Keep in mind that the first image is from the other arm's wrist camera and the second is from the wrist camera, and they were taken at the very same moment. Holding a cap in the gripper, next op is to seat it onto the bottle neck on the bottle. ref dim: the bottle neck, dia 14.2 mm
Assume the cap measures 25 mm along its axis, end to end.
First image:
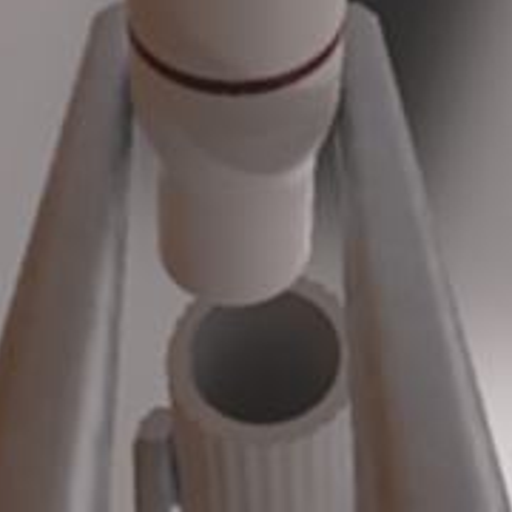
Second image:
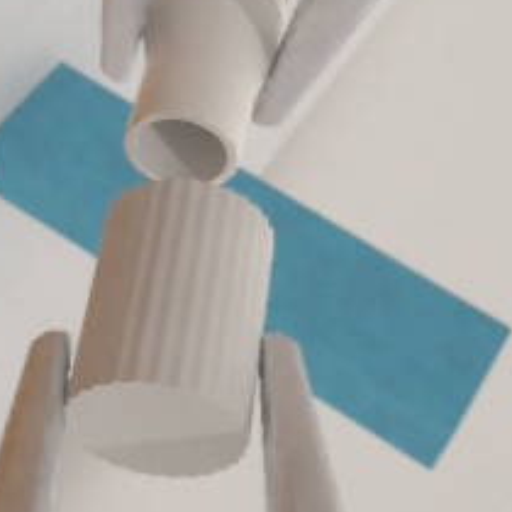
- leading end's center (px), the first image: [264, 353]
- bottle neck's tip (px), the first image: [234, 242]
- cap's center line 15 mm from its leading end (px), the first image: [270, 442]
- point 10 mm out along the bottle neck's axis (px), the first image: [233, 311]
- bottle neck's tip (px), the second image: [180, 152]
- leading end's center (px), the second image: [189, 230]
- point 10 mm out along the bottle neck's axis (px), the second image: [164, 216]
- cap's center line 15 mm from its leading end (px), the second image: [170, 345]
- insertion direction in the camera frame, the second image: [0.18, -0.68, 0.71]
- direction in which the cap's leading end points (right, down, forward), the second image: [0.14, -0.71, 0.69]
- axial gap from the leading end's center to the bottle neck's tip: 13.0 mm
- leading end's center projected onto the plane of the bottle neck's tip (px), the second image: [209, 146]
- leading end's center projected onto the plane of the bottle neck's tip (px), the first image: [266, 265]
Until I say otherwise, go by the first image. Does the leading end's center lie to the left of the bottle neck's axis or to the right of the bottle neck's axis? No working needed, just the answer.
right
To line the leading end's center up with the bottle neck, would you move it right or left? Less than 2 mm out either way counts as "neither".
left
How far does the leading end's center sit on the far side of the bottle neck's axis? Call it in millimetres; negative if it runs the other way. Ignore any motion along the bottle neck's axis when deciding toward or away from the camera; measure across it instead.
-2.5
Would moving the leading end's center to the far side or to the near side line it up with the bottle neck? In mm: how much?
2.5 mm to the far side
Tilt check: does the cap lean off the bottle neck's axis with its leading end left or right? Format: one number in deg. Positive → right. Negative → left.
-3
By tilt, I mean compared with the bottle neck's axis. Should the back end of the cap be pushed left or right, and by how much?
Left, 3°
